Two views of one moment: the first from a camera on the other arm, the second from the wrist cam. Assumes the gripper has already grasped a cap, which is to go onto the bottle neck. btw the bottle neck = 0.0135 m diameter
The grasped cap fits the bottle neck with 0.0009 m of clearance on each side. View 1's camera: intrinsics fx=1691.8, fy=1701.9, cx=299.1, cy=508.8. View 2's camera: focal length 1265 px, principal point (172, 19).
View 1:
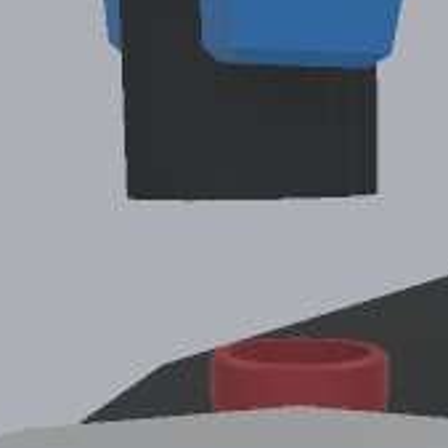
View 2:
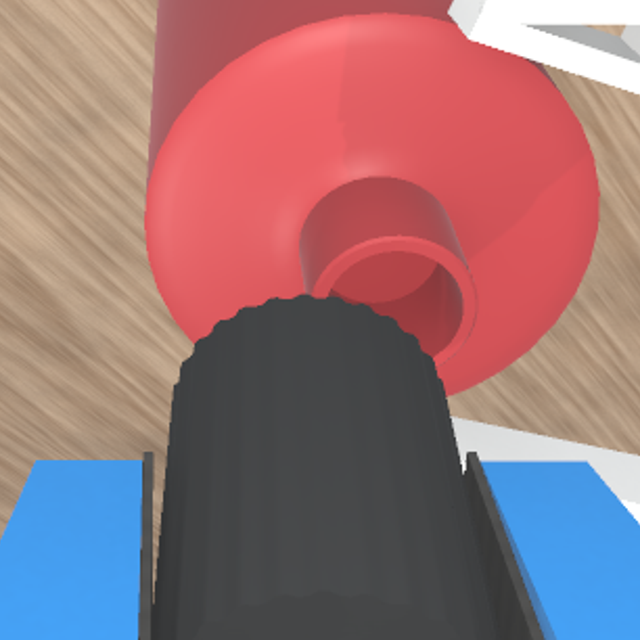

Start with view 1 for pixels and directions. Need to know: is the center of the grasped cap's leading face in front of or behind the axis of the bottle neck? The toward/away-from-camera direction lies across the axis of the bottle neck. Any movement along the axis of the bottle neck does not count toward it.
Behind
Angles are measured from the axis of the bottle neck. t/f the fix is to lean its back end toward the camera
true
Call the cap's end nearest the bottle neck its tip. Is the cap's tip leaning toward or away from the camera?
It's leaning toward the camera.
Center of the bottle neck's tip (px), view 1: (299, 351)
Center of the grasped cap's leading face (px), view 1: (252, 195)
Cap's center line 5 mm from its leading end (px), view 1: (250, 129)
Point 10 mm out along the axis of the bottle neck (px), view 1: (299, 217)
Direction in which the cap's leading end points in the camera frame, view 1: [0.02, 0.98, 0.21]
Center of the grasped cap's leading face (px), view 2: (308, 411)
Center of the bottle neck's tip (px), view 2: (394, 311)
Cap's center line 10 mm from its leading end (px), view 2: (314, 511)
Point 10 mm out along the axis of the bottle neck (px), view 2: (415, 390)
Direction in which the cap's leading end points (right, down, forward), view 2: [0.06, -0.36, 0.93]
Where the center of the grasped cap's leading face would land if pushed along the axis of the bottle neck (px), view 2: (295, 321)
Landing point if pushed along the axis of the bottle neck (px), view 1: (253, 336)
